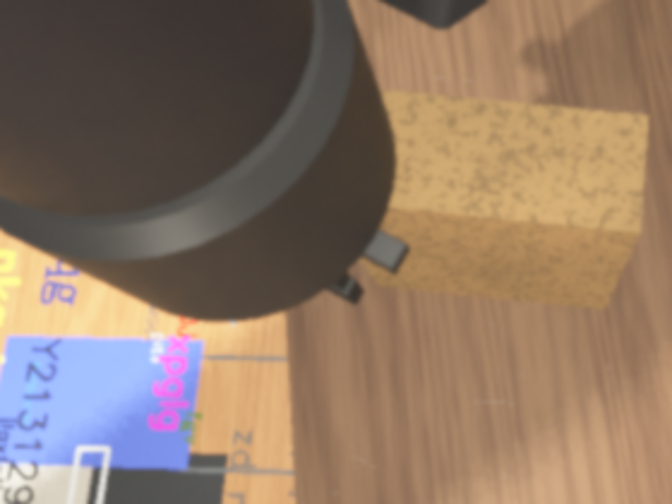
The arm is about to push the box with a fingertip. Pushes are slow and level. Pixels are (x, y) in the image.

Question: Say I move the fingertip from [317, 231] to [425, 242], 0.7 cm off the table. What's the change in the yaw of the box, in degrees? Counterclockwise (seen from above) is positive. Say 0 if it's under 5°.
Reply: 0
